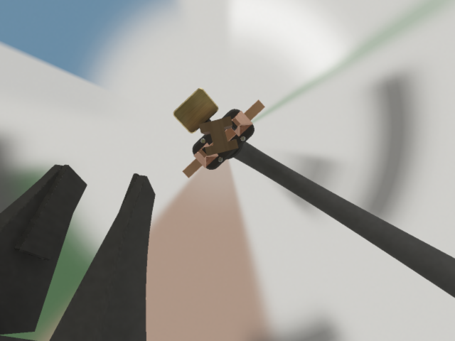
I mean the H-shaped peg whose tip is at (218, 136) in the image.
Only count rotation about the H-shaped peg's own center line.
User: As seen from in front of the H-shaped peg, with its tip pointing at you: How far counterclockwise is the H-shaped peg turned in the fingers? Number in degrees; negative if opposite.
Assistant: -28
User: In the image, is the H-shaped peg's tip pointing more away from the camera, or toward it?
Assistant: toward
